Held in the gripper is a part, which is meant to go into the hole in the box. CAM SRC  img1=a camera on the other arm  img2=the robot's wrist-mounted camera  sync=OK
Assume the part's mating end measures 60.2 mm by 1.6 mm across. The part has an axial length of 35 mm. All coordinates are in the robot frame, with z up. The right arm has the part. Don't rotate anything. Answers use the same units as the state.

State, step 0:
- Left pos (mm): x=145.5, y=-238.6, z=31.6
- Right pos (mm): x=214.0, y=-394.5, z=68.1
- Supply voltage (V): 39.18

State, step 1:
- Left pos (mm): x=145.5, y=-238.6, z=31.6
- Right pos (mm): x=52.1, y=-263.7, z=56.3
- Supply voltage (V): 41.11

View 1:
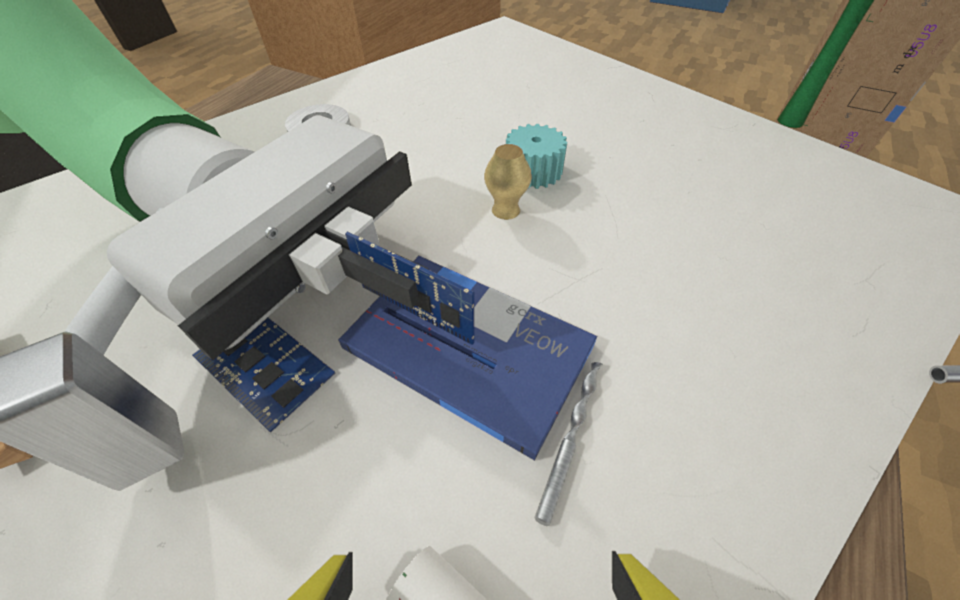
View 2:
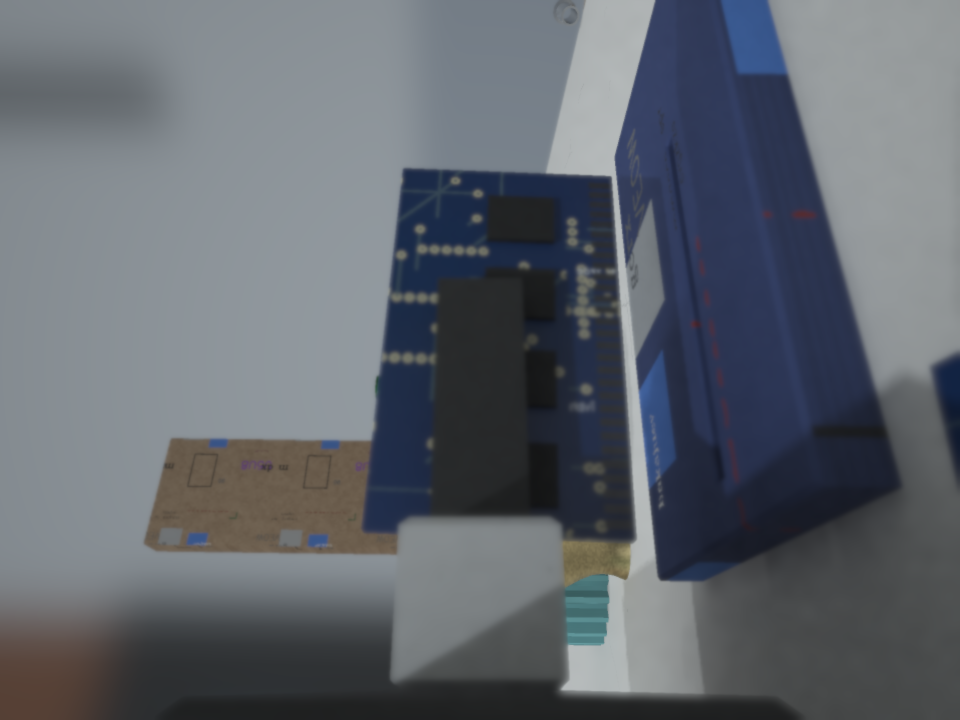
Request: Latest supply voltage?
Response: 41.11 V

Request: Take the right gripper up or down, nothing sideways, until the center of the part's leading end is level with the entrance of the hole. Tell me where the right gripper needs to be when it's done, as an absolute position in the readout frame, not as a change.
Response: x=52.1, y=-263.7, z=44.5

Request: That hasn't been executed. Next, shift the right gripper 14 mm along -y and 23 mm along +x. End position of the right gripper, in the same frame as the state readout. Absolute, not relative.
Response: x=75.1, y=-277.7, z=56.3
